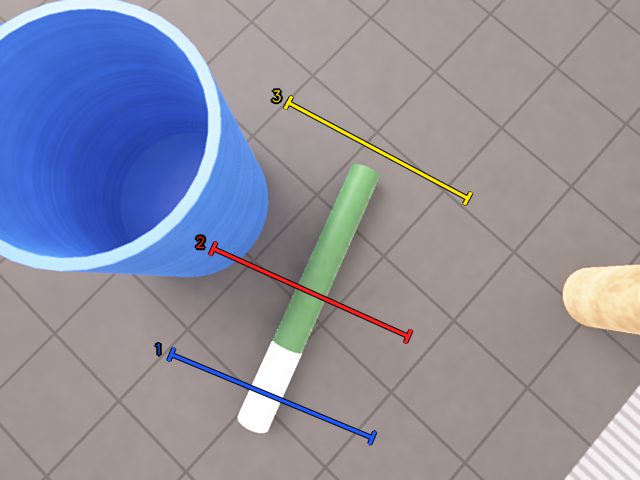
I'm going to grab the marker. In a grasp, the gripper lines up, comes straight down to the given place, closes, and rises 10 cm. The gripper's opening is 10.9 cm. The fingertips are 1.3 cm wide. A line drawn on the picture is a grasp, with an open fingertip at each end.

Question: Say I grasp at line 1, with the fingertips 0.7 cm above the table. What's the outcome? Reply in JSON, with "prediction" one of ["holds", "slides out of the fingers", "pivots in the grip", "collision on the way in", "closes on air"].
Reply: {"prediction": "holds"}
